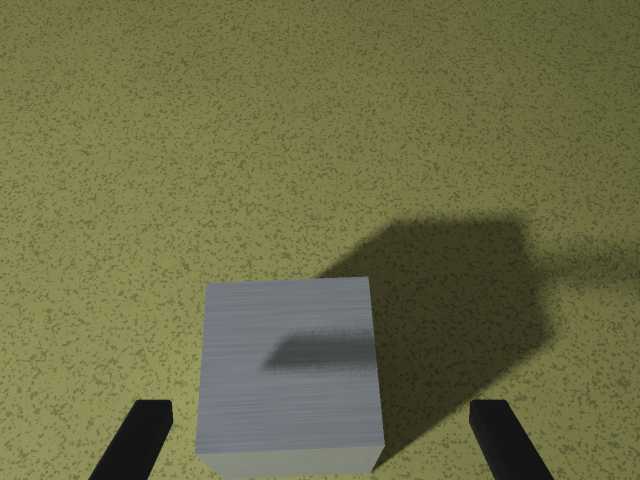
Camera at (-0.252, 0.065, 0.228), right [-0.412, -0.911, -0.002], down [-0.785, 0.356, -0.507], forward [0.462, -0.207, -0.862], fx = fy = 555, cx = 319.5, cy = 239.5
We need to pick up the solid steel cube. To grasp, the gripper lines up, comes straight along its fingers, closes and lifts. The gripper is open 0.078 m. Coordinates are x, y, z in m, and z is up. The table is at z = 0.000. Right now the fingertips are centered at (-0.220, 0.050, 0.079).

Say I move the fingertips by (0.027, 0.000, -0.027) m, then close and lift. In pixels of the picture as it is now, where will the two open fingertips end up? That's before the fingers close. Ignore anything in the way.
(168, 355) and (405, 355)

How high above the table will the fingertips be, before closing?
0.052 m

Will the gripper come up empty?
No.
